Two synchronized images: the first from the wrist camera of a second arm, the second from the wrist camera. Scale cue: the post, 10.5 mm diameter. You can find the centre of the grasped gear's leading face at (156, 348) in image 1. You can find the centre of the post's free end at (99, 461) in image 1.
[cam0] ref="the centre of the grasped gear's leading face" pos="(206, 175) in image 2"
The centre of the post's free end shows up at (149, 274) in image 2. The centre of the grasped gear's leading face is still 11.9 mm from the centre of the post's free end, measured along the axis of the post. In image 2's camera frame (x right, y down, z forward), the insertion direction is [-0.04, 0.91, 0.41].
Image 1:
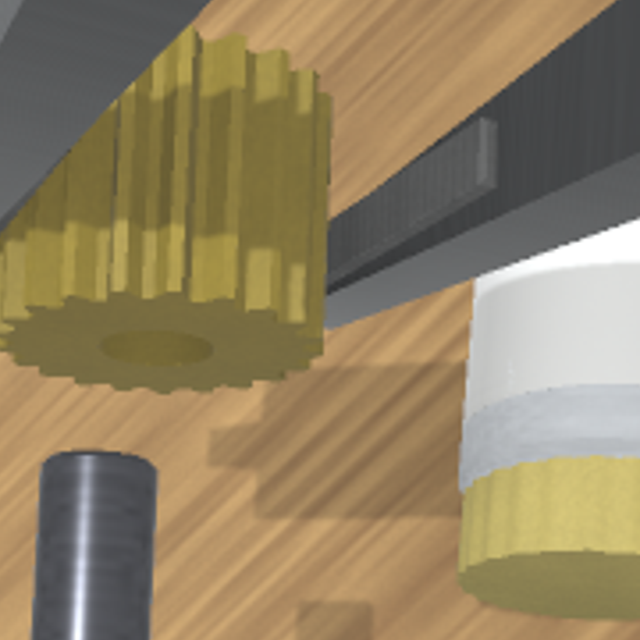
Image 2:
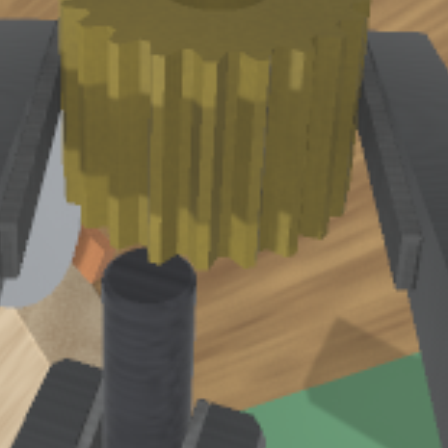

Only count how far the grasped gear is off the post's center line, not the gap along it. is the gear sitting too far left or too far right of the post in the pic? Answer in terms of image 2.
too far right
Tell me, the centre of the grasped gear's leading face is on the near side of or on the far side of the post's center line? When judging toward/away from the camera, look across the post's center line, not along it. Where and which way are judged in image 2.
Far side
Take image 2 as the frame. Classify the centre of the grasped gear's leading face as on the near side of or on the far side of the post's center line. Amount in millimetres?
2 mm to the far side
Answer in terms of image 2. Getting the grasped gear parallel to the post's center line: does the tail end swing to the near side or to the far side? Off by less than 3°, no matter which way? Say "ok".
ok
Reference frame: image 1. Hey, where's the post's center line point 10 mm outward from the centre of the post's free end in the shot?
(105, 352)
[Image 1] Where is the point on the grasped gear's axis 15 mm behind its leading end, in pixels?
(164, 192)
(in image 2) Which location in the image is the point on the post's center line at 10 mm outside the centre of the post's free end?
(150, 200)
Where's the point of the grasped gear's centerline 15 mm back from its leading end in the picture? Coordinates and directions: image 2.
(212, 53)
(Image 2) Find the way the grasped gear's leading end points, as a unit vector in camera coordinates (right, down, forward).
[-0.04, 0.91, 0.41]
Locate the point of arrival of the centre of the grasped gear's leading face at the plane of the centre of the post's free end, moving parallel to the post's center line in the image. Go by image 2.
(202, 262)
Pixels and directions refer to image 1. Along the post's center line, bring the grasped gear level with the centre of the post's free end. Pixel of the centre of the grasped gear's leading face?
(150, 474)
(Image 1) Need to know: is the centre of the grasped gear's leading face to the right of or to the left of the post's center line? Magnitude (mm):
5 mm right
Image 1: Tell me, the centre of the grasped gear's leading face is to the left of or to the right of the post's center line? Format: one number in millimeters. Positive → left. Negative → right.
-5
